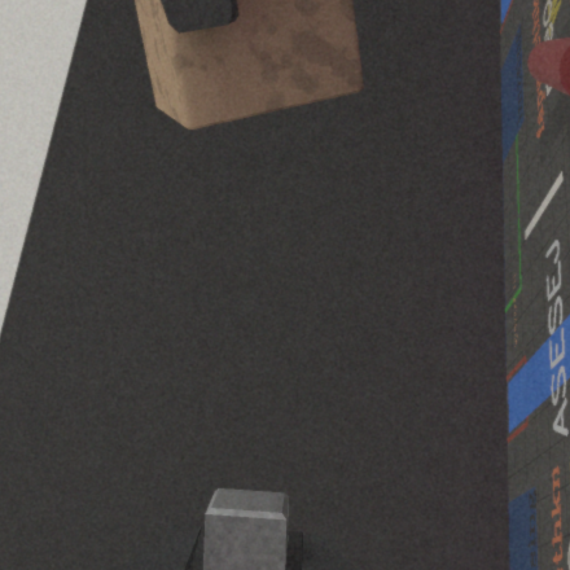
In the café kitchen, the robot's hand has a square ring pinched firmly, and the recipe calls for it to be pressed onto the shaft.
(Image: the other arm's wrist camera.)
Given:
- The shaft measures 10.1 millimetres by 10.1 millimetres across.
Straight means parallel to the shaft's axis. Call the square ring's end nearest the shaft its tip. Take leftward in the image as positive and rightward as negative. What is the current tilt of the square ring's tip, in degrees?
-12°
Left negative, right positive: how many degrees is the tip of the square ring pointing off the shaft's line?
12°
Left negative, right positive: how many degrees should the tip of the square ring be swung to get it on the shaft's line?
-12°
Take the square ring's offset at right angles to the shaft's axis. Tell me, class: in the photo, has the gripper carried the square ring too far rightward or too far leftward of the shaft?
It has carried it too far leftward.
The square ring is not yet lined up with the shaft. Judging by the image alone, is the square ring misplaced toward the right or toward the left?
Toward the left
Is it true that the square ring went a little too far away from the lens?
No
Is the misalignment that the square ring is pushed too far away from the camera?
No
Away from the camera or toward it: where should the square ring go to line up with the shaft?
Away from it
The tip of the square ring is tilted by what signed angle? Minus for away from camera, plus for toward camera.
-20°
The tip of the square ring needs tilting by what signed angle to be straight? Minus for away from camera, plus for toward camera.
+20°
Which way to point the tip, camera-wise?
Toward the camera.
